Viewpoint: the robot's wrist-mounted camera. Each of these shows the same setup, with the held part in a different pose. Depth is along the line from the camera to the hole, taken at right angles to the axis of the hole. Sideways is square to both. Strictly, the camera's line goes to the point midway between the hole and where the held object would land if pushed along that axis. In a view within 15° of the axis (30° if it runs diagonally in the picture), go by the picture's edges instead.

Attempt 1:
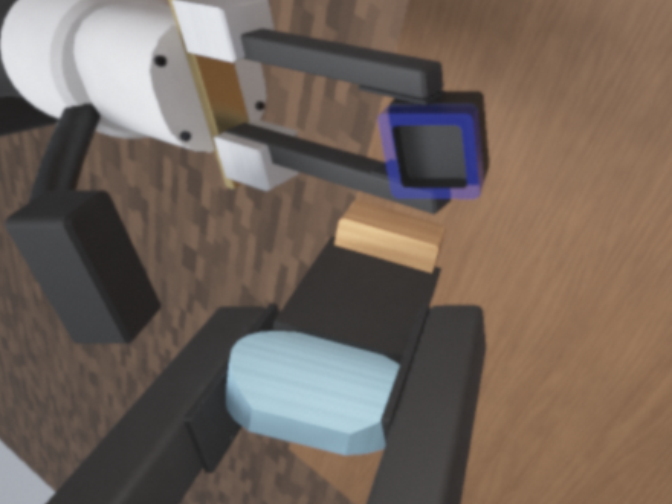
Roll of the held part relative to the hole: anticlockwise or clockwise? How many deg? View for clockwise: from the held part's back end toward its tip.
Clockwise, 20°
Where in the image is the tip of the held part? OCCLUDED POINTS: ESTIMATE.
[392, 249]
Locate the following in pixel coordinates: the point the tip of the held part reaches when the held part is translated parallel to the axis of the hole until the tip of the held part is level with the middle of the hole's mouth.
[444, 148]

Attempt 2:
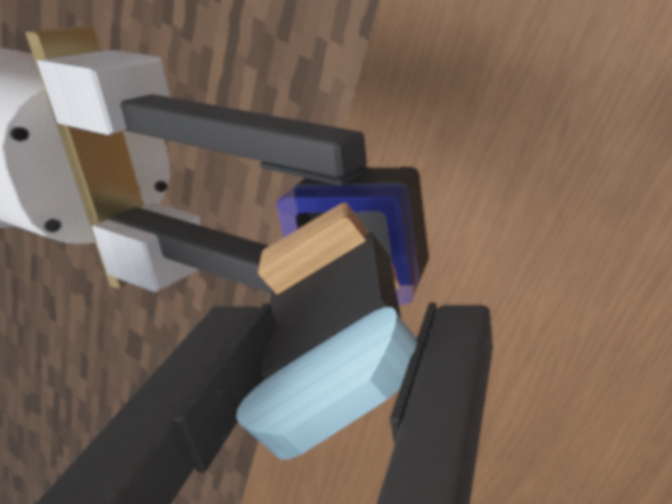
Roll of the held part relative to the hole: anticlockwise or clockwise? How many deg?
Anticlockwise, 25°
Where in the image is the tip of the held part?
[331, 259]
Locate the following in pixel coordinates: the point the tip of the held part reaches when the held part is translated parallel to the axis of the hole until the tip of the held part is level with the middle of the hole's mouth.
[344, 241]

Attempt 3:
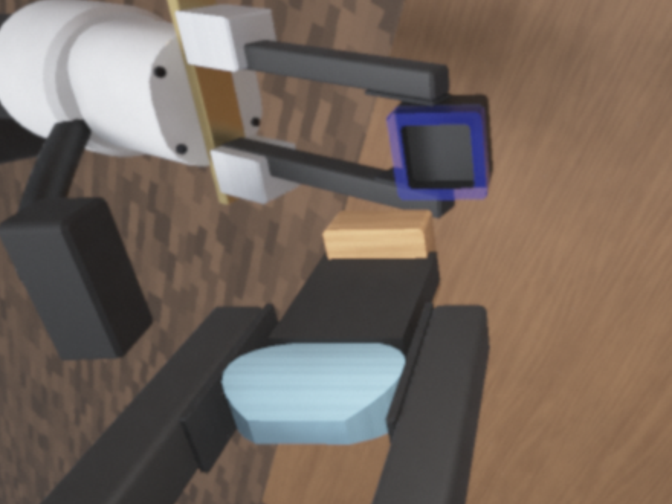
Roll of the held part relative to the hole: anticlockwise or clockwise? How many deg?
0°
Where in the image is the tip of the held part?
[391, 249]
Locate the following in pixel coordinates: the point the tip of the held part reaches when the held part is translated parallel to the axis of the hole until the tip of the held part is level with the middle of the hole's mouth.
[438, 157]

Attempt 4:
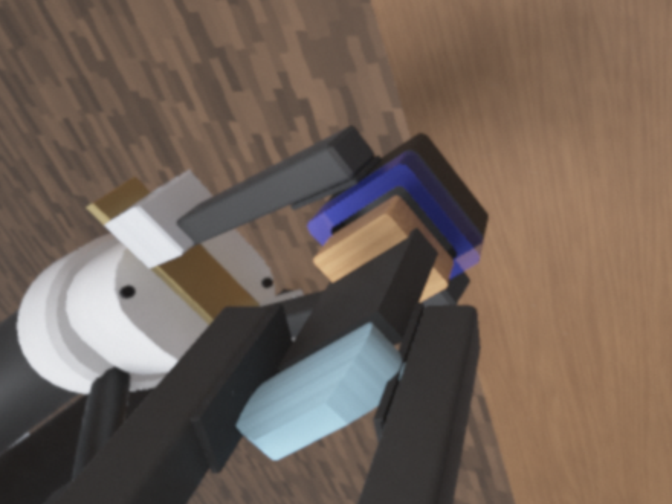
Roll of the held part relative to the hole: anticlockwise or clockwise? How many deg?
0°
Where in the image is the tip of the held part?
[392, 249]
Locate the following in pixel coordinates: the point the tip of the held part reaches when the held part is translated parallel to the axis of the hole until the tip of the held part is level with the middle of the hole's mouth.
[395, 244]

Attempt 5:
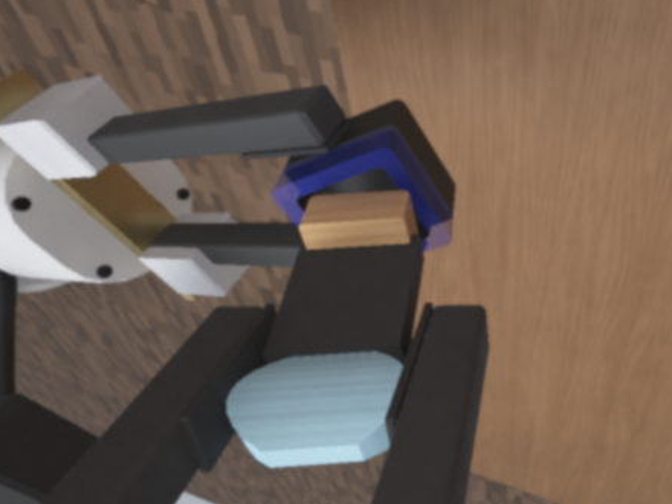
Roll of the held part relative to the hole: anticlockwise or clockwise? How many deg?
Clockwise, 20°
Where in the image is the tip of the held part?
[370, 227]
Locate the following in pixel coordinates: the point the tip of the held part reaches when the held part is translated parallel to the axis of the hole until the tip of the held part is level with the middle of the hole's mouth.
[371, 222]
